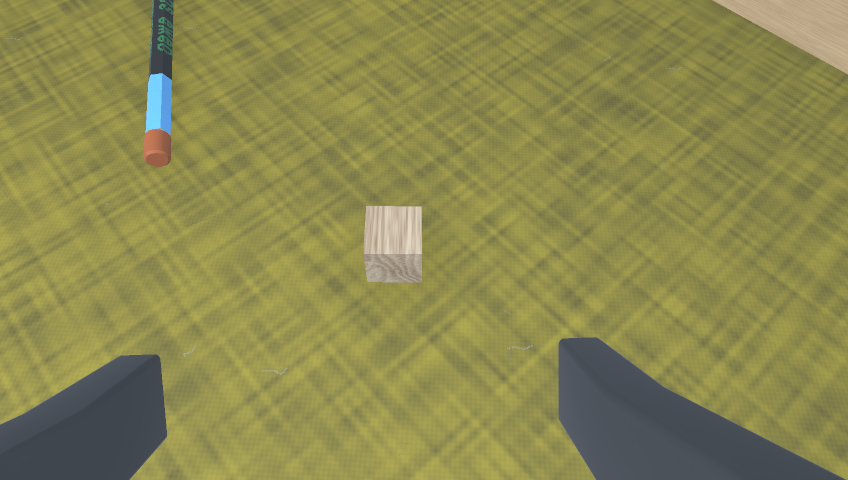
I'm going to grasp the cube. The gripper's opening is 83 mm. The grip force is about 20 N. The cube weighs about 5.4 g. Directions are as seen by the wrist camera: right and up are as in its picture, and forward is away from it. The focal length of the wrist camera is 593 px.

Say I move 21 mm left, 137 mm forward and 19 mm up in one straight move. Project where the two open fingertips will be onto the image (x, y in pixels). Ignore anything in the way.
(251, 272) and (440, 265)

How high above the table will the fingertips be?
-28 mm

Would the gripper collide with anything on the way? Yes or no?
Yes

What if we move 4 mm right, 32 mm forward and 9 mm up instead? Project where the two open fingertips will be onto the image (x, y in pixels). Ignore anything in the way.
(232, 331) and (546, 319)

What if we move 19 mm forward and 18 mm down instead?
(198, 451) and (541, 436)
